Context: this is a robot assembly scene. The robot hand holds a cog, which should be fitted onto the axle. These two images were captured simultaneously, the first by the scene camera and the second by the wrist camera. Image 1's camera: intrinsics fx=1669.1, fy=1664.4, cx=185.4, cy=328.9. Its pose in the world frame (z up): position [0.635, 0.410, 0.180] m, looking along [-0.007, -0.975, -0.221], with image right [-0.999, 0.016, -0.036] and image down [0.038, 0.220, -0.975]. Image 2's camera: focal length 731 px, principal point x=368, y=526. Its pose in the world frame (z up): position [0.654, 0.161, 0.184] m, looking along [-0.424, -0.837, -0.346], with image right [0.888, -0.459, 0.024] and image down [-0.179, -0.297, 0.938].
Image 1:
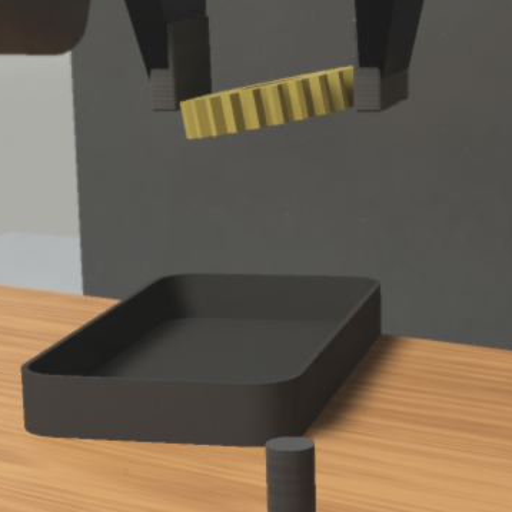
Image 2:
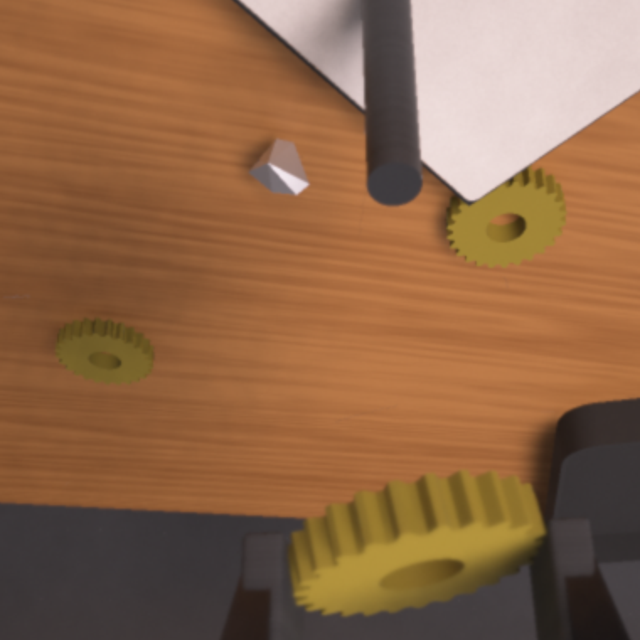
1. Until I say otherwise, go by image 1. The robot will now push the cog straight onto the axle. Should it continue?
Not yet. Swing the cog's rear end 9.7° to the right and 2.9° toward the viewer, pivoting on its leading end. Move the cog 0.2 cm away from the viewer. Then push it straight on.
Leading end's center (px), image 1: x=279, y=119
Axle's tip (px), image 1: x=290, y=443
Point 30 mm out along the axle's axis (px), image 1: x=287, y=309
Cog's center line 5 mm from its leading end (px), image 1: x=275, y=95
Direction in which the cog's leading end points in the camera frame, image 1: [0.20, 0.97, 0.16]
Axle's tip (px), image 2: x=394, y=185
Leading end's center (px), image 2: x=410, y=529
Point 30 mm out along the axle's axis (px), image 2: x=400, y=316
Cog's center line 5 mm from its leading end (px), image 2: x=418, y=559
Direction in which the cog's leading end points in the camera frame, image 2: [-0.20, -0.91, 0.36]
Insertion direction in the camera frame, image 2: [-0.02, -0.94, 0.35]
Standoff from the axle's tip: 7.1 cm
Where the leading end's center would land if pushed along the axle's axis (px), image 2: x=394, y=177
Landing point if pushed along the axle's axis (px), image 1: x=287, y=446

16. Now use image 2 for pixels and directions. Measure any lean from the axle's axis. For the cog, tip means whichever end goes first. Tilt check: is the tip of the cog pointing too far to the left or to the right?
left

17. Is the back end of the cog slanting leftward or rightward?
It slants rightward.
